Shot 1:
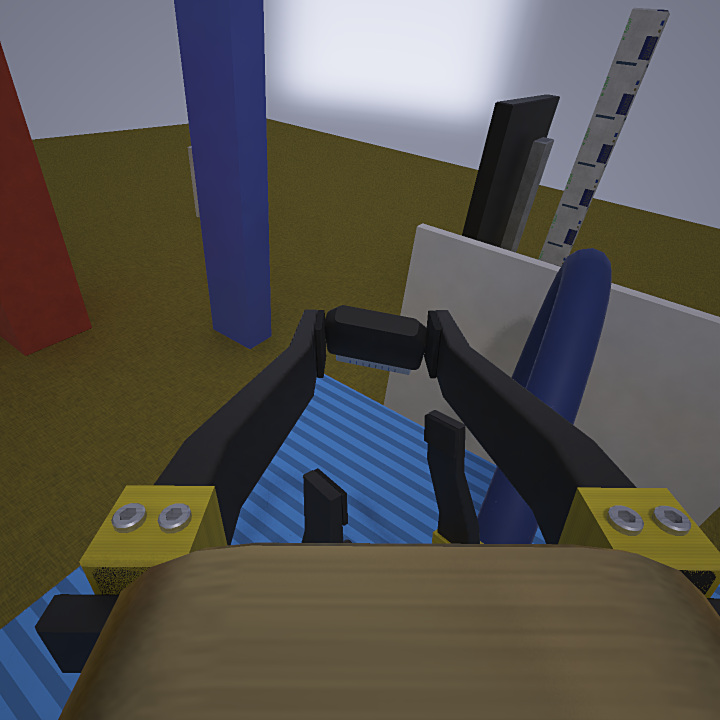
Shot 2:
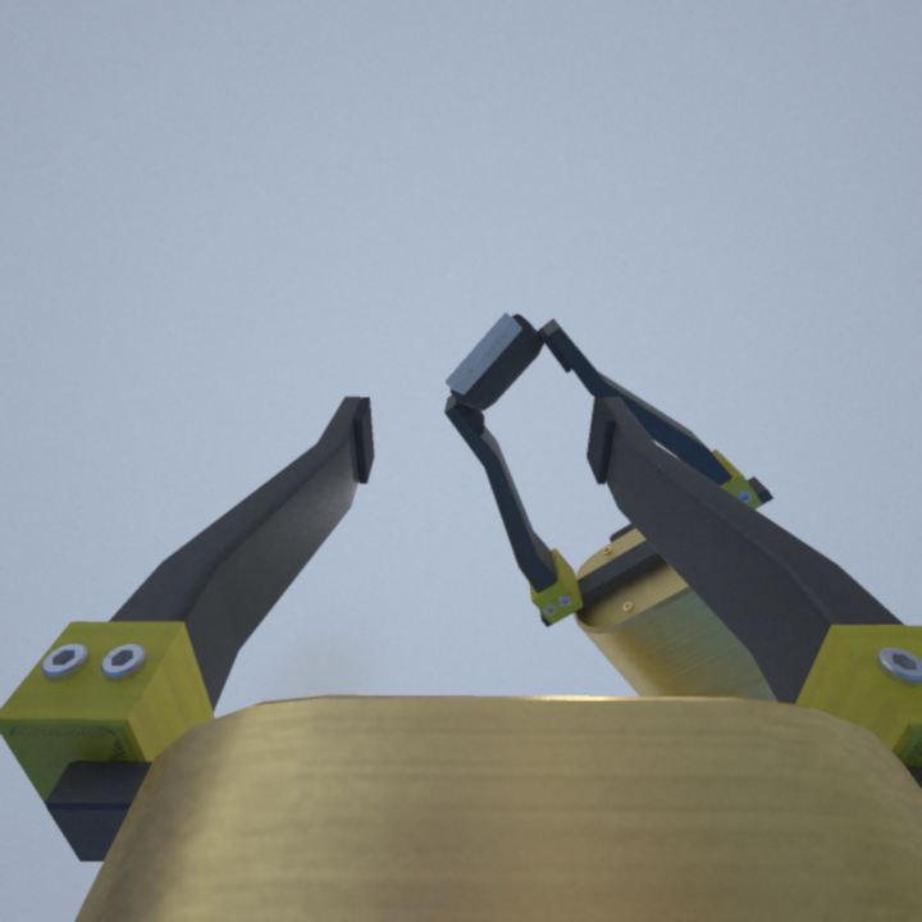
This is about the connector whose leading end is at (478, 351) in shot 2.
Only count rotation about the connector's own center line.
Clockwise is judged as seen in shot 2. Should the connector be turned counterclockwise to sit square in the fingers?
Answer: no
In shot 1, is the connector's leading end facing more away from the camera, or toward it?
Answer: away
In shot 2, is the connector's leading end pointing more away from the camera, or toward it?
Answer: toward
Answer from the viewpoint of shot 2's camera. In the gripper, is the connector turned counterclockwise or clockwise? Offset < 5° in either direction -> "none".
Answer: counterclockwise
